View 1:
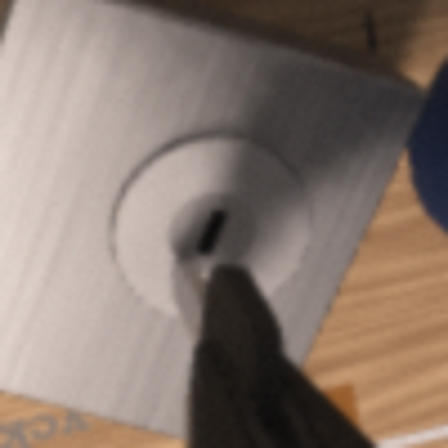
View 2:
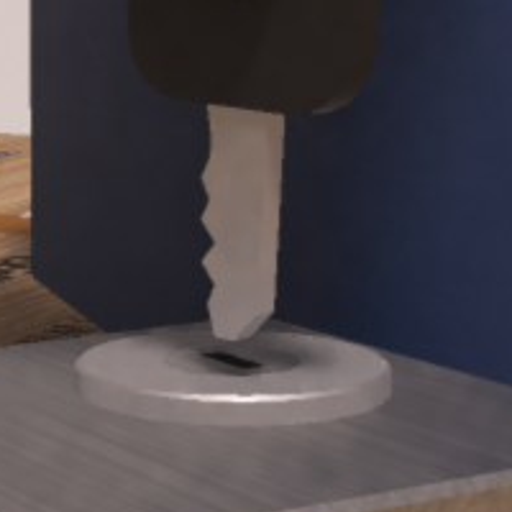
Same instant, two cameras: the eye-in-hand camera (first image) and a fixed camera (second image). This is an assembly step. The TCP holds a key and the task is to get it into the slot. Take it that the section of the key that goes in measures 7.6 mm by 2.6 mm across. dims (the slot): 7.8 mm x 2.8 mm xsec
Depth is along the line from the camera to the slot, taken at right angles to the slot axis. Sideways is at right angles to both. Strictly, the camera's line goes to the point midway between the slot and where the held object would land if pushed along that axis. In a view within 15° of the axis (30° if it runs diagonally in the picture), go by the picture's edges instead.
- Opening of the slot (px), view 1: (211, 232)
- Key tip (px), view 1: (180, 267)
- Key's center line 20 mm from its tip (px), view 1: (208, 327)
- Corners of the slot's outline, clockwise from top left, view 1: (212, 207), (229, 212), (210, 257), (194, 252)
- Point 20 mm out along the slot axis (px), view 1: (244, 283)
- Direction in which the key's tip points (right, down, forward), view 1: [0.01, -0.42, 0.91]
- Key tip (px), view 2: (232, 336)
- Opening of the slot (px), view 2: (232, 360)
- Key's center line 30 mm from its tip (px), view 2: (248, 21)
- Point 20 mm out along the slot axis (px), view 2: (235, 160)
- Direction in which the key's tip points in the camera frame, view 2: [-0.02, 0.96, 0.26]
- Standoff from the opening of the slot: 0.39 cm
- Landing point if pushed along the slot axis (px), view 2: (231, 376)
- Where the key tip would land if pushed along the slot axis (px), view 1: (175, 257)
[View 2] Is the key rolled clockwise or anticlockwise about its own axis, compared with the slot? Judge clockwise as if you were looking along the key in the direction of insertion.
Anticlockwise
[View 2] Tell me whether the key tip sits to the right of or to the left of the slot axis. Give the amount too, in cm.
0.00 cm
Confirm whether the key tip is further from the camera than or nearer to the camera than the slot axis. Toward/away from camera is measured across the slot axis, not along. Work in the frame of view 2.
Nearer
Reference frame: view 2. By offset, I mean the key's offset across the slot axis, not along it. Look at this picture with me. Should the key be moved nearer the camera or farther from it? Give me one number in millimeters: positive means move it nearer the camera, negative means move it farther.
-6.9 mm
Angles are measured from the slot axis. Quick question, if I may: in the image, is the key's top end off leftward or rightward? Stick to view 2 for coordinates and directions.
It is off 2° rightward.
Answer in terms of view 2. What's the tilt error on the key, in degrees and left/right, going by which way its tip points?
2° left
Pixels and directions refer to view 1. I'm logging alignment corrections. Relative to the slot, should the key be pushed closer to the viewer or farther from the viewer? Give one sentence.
It should be pushed closer to the viewer.
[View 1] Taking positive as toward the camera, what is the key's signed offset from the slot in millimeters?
-0.6 mm
